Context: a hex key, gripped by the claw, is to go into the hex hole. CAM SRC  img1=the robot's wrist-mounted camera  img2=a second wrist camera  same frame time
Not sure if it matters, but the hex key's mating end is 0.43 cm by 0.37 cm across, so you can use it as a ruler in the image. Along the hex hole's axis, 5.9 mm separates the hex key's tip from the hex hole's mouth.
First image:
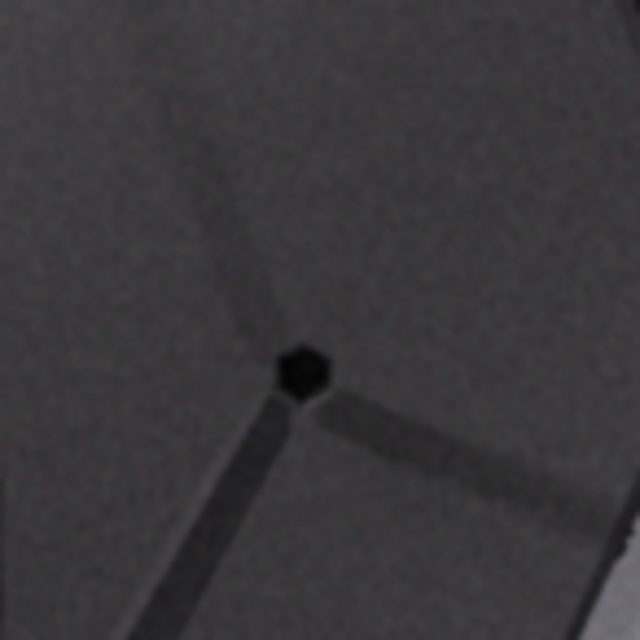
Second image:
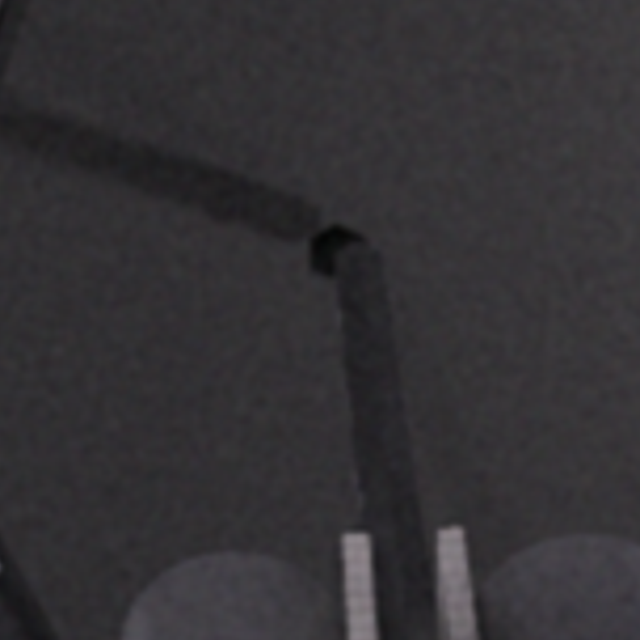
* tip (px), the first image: (270, 416)
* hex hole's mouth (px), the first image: (303, 376)
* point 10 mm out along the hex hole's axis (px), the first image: (279, 411)
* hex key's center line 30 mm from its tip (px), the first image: (180, 575)
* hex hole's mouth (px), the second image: (335, 255)
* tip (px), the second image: (357, 265)
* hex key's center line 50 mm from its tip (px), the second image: (392, 536)
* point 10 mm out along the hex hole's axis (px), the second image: (339, 307)
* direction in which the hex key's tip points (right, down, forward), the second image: [-0.05, -0.43, 0.90]
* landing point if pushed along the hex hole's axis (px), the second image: (355, 235)
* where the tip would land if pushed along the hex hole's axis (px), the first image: (284, 395)
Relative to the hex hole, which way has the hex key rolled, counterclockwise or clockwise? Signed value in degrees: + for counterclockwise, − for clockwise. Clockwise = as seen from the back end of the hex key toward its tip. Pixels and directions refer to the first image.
2
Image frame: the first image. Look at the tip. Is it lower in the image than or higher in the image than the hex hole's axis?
lower
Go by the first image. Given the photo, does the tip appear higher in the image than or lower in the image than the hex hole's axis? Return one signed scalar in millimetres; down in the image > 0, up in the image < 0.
1.7
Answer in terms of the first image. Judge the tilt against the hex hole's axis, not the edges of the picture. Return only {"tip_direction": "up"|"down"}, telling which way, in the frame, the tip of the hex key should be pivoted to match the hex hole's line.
{"tip_direction": "down"}
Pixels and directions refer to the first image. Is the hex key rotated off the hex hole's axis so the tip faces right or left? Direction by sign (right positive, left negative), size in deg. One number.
1
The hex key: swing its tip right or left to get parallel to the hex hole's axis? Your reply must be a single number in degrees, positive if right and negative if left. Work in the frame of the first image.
-1
